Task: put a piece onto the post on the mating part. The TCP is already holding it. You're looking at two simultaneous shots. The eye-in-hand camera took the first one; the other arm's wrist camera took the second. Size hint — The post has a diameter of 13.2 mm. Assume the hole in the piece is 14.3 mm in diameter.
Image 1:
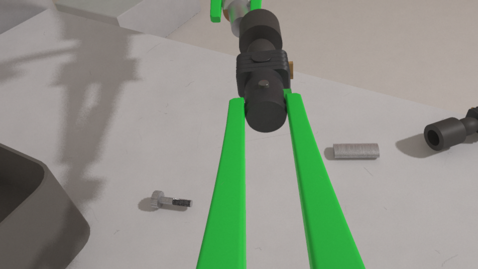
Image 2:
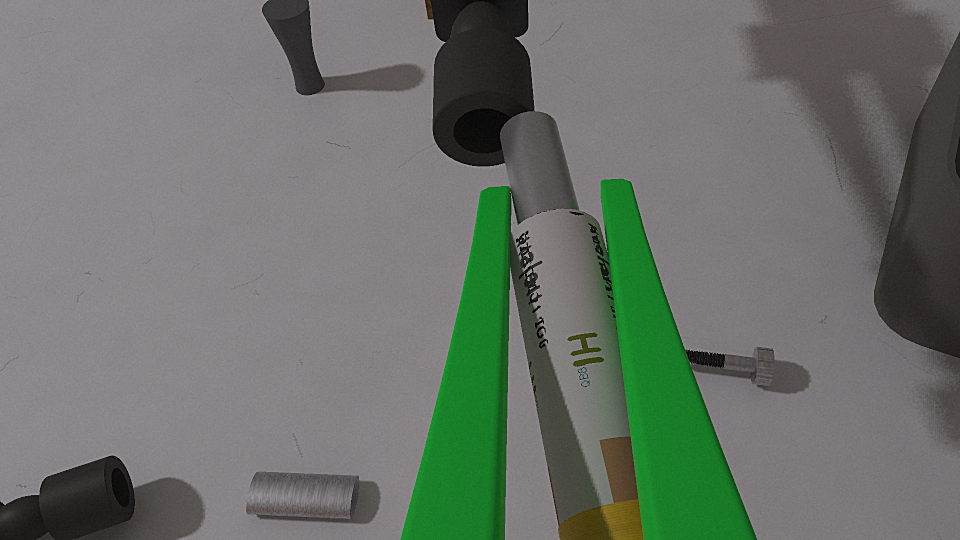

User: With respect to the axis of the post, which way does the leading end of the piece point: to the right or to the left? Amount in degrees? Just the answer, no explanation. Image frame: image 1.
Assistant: right, 6.4°

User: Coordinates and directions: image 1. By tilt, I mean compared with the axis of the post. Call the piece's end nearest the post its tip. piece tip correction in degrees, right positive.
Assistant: -6.4

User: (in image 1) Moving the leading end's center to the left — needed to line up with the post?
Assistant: yes

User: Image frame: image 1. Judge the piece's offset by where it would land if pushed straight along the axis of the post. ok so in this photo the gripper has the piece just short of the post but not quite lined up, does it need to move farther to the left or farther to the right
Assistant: farther to the left
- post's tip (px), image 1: (242, 27)
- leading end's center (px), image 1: (259, 28)
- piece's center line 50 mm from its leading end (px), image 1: (262, 72)
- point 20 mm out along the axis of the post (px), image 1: (246, 42)
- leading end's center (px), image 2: (484, 131)
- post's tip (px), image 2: (528, 132)
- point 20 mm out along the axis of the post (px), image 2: (514, 73)
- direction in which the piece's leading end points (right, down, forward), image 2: [0.02, 0.82, -0.58]
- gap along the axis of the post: 3 mm
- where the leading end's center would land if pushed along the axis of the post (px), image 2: (486, 141)
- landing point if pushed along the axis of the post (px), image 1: (258, 26)
